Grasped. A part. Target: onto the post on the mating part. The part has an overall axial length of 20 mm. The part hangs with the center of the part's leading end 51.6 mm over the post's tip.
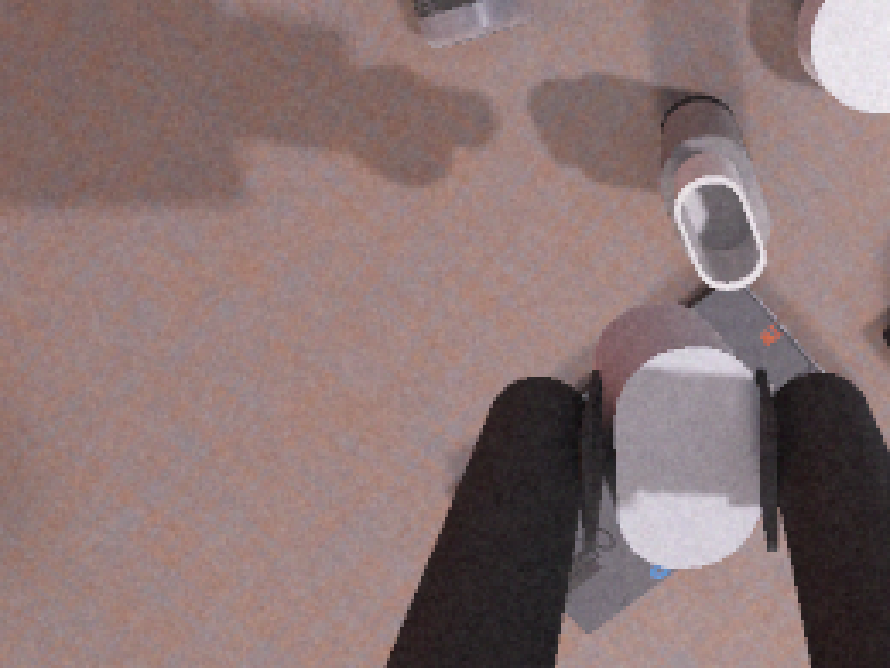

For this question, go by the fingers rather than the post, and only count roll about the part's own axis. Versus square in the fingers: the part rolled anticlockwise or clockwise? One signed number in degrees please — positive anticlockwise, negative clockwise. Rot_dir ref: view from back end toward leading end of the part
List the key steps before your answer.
Across its leading end, its midline runs from (594, 404) to (719, 392)
Square in the fingers, that would run from (594, 403) to (719, 392)
So it's rolled about 1° anticlockwise
Answer: 1

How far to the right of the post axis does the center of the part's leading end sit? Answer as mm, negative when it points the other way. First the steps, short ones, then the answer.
Leading end at (657, 398), post at (720, 234)
Gap along the axis ≈ 51.6 mm
Pushed straight on, it lands at (661, 272)
Its miss has a component of 60.8 px to the left
Scale that way ≈ 5.34 px/mm
Offset = 60.8 / 5.34 = 11.4 mm
Answer: -11.4

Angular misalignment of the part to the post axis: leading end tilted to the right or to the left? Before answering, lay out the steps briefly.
Leading end at (657, 398)
10 mm back along its center line: (672, 426)
If it were straight, that would be at (656, 435)
The difference has a component of 17.0 px to the right
At about 8.07 px/mm, that's 17.0 / 8.07 = 2.1 mm
Its back end leans asin(2.1 / 10) = 12° that way, so its leading end points to the left
Answer: Left

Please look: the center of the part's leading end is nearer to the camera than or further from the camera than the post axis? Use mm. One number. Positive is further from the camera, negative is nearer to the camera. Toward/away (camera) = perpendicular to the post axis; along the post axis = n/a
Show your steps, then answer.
Leading end at (657, 398), post at (720, 234)
Gap along the axis ≈ 51.6 mm
Pushed straight on, it lands at (661, 272)
Its miss has a component of 34.7 px further from the camera
Scale that way ≈ 5.09 px/mm
Offset = 34.7 / 5.09 = 6.8 mm
Answer: 6.8

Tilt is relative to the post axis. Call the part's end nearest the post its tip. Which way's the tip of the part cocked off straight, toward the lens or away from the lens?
Away

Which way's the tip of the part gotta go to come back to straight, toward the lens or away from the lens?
Toward

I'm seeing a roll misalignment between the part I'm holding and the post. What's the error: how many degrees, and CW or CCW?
21° CW

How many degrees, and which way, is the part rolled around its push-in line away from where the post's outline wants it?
21° clockwise.
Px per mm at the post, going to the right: 5.4
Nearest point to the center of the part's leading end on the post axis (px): (739, 346)
